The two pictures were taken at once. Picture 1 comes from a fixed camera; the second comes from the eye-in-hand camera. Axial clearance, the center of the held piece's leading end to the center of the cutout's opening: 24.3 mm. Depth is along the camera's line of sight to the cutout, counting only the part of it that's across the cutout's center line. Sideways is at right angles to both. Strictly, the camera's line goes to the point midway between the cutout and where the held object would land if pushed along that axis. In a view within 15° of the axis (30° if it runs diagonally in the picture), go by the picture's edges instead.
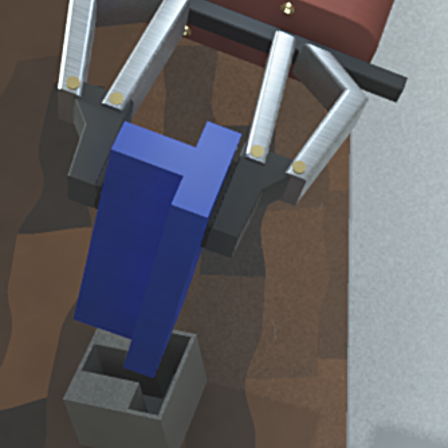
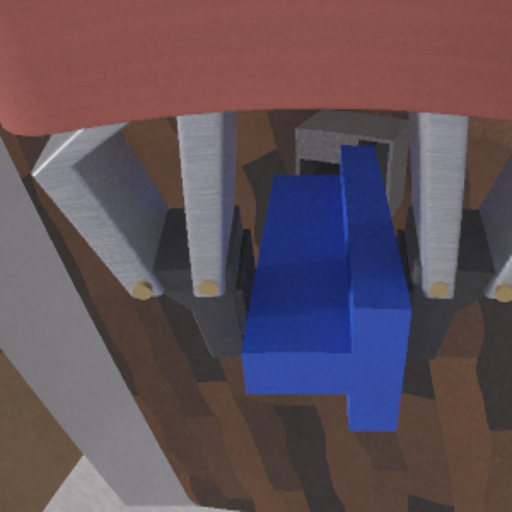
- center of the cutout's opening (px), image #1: (131, 366)
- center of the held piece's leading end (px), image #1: (124, 322)
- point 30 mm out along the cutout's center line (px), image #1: (117, 322)
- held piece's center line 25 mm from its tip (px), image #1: (133, 288)
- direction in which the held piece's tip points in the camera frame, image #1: [-0.31, 0.60, 0.74]
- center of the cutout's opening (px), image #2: (342, 178)
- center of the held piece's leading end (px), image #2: (323, 189)
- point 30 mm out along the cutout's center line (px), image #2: (318, 204)
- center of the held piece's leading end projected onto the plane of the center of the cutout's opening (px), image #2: (342, 169)
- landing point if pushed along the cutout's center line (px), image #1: (134, 357)

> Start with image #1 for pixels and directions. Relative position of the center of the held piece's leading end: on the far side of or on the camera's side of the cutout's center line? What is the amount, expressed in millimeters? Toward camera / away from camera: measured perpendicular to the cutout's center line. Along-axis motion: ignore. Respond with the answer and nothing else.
3 mm to the far side

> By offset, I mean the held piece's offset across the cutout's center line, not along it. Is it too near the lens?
No

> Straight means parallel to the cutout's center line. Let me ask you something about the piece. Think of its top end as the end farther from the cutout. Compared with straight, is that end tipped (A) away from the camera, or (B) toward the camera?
B

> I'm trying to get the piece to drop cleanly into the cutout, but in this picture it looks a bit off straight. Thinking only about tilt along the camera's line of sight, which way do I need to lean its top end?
Away from the camera

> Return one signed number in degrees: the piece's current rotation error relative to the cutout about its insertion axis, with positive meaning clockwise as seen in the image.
-1.5

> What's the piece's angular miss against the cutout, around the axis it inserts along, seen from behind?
1.5 degrees counterclockwise

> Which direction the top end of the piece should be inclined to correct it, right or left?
It should be inclined to the left.
